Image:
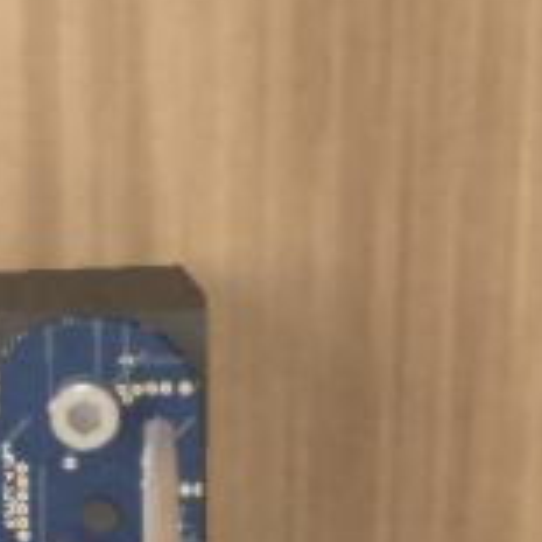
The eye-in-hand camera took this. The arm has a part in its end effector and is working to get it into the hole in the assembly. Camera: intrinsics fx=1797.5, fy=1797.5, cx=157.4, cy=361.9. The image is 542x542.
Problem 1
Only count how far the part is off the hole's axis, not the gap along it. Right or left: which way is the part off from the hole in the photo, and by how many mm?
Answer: Right, 8.9 mm
